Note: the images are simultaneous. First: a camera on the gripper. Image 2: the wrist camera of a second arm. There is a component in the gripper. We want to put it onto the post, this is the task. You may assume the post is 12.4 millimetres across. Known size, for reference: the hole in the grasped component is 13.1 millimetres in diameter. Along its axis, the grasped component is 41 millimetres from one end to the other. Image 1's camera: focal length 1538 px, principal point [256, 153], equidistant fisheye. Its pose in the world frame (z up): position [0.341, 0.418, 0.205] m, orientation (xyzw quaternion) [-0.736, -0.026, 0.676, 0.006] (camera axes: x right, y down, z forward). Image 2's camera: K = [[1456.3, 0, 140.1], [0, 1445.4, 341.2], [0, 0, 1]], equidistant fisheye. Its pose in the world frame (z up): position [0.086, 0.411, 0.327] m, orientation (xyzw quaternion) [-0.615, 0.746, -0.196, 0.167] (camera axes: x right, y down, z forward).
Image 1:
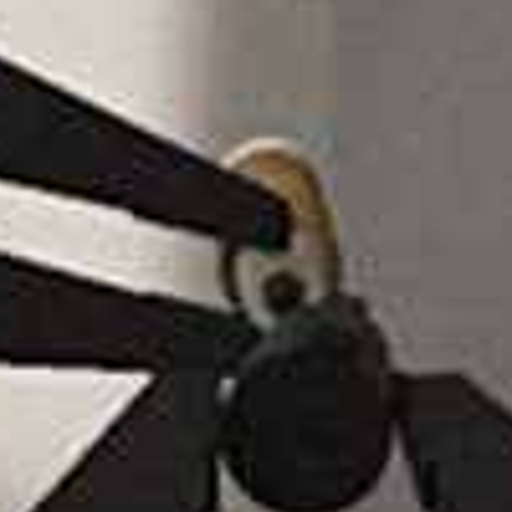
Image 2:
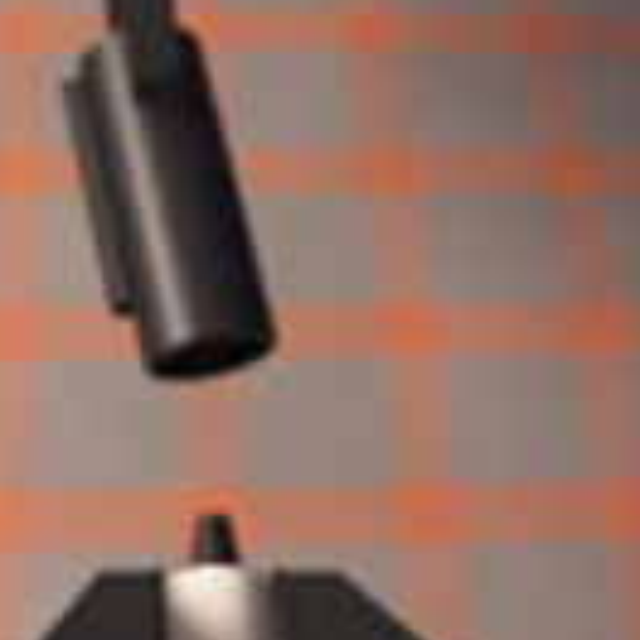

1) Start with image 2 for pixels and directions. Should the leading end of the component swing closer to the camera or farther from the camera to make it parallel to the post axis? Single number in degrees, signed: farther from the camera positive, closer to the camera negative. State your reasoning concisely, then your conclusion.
Leading end at [212, 358]
30 mm back along its center line: [158, 133]
If it were straight, that would be at [197, 143]
The difference has a component of 17.2 px closer to the camera
At about 4.56 px/mm, that's 17.2 / 4.56 = 3.8 mm
Its rear end leans asin(3.8 / 30) = 7° that way, so its leading end points farther from the camera
=> -7

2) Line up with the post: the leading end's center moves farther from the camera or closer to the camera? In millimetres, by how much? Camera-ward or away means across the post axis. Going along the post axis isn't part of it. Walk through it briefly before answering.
Image 2: leading end at [212, 358], post at [213, 518]
Image 1: leading end at [324, 369], post at [285, 308]
Let g be the gap along the axis, d the offset away from image 2's camera, and s the offset to the right in image 2
s ≈ 1.0 mm
In image 2 it looks 18.4 mm out along the axis: 0.94 g - 0.33 d = 18.4
In image 1 it looks 3.5 mm across the axis (right is positive): 0.97 d - 0.26 s = 3.5
Solving: g = 20.9 mm, d = 3.9 mm
=> 3.9 mm closer

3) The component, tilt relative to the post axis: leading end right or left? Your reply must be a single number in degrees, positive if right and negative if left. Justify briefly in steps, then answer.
Leading end at [212, 358]
30 mm back along its center line: [158, 133]
If it were straight, that would be at [197, 143]
The difference has a component of 38.5 px left
At about 8.1 px/mm, that's 38.5 / 8.1 = 4.8 mm
Its rear end leans asin(4.8 / 30) = 9° that way, so its leading end points right
=> 9
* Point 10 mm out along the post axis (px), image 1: [288, 330]
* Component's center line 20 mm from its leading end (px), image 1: [316, 397]
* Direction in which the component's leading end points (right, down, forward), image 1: [0.09, -0.01, 1.00]
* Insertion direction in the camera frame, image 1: [-0.02, -0.18, 0.98]
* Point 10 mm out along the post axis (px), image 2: [208, 432]
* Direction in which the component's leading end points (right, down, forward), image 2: [0.20, 0.92, -0.33]
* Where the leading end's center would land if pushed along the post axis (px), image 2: [222, 529]
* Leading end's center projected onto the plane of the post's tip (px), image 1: [314, 318]
